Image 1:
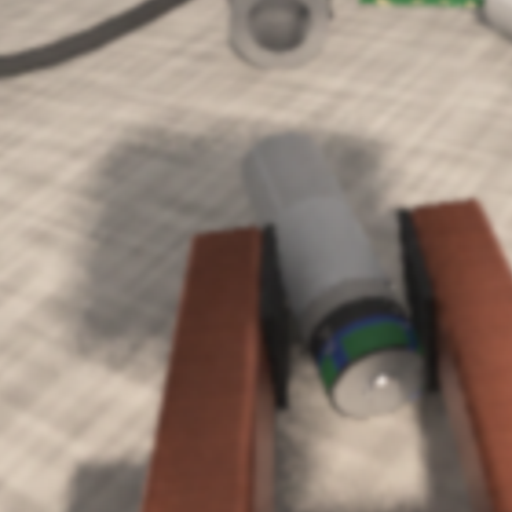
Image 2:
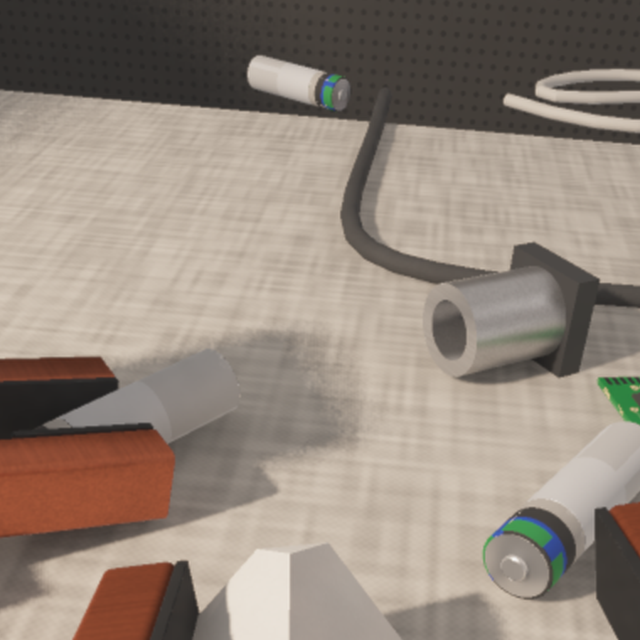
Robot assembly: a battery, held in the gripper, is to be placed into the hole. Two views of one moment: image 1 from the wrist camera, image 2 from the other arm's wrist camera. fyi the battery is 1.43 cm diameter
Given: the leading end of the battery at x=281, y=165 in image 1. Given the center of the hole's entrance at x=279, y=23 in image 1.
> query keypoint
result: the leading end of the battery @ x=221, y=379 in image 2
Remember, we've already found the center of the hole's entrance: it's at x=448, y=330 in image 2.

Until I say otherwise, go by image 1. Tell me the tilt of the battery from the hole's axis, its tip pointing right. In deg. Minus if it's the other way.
-14
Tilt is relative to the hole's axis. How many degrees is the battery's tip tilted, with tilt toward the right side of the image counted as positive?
-14°
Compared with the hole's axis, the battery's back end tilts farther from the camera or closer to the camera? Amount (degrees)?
5° farther
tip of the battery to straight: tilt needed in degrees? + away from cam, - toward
+5°
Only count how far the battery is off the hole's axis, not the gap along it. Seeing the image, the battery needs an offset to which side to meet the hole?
The right
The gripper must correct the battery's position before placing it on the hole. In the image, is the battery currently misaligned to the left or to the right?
To the left
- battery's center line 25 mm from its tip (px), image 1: x=325, y=261
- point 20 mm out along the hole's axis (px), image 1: x=281, y=61
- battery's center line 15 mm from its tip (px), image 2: x=164, y=406
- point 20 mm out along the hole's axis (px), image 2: x=378, y=346
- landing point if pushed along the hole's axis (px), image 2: x=446, y=329
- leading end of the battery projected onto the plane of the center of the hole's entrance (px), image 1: x=274, y=25
